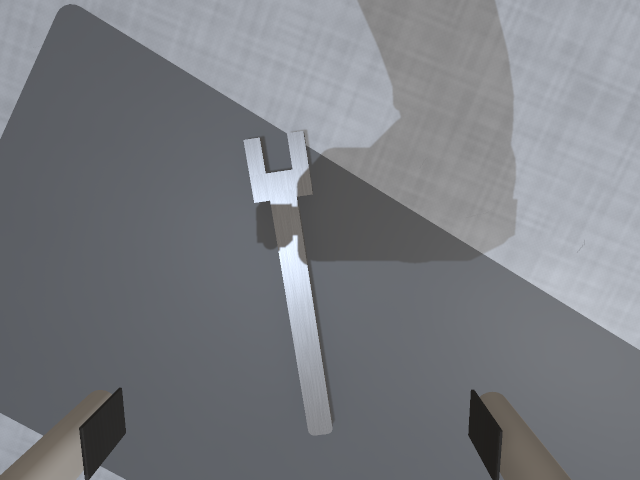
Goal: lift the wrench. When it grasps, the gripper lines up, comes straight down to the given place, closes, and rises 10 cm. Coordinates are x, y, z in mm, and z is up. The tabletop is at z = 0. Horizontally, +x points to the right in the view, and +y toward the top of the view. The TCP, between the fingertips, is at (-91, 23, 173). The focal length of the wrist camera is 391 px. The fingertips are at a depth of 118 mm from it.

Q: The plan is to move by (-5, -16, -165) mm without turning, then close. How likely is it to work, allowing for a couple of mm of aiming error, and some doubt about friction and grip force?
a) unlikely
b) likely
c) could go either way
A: c

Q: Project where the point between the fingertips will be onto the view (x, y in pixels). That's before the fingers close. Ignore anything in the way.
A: (307, 296)

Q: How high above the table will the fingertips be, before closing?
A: 8 mm
